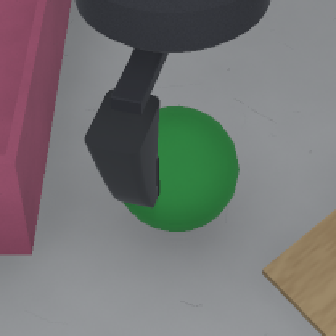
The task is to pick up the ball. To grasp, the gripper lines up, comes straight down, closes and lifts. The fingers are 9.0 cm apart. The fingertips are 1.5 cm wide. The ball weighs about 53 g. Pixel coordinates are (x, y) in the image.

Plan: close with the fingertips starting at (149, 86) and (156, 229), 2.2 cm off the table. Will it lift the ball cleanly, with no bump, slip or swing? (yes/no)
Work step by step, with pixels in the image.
Way in: clear.
The fingers overlap it by 3.3 cm from their tips.
Width at the pads: 5.3 cm
Once gripped, the pads press on it about 10° from head-on.
Weight: about 53 g
Center of mass: (176, 168), 1.0 cm horizontally from the middle of where it's gripped
The pads can hold that.
Answer: yes
